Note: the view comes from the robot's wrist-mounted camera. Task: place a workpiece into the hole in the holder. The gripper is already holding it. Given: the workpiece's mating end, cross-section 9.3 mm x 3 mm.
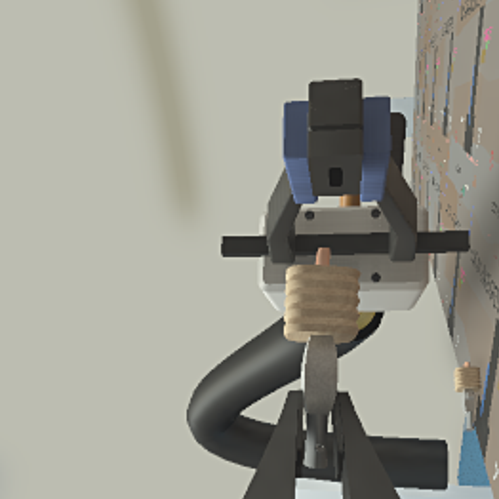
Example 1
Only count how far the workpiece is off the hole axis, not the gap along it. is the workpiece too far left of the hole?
yes
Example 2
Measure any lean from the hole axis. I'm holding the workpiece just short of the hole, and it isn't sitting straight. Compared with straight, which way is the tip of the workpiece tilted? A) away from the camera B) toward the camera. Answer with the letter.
B
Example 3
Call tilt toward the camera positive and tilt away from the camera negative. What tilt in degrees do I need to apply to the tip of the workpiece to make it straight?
-2.4°
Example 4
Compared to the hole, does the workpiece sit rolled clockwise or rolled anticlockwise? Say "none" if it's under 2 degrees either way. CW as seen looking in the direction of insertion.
Clockwise
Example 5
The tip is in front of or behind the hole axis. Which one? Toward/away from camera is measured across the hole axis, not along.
In front
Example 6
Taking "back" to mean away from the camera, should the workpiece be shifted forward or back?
back
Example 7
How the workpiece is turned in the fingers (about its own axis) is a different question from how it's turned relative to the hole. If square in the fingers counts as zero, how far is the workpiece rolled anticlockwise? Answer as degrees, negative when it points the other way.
-3.9
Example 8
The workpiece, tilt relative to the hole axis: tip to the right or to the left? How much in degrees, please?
Right, 1.2 degrees
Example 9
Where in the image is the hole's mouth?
(335, 177)
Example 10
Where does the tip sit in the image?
(322, 253)
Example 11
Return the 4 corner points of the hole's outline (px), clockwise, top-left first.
(328, 167), (342, 167), (342, 186), (329, 186)
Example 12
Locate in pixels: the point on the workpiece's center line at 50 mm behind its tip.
(316, 441)
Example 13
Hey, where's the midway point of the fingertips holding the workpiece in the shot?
(317, 402)
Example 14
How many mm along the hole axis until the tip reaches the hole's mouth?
26.0 mm
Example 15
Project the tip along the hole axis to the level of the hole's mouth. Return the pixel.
(324, 163)
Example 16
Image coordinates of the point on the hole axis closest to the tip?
(334, 262)
